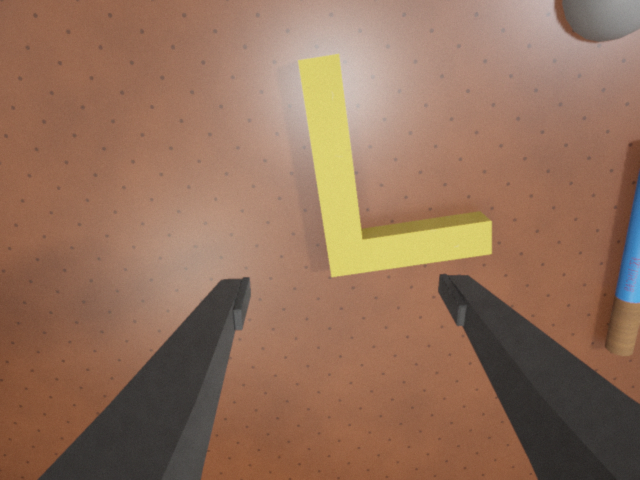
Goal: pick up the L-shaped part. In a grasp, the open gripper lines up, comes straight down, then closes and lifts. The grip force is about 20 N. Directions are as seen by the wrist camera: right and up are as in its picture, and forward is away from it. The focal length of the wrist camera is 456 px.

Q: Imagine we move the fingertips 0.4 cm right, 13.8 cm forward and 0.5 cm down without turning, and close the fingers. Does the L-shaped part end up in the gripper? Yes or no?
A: No

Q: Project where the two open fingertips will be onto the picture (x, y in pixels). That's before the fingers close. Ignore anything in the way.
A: (291, 271) and (386, 269)
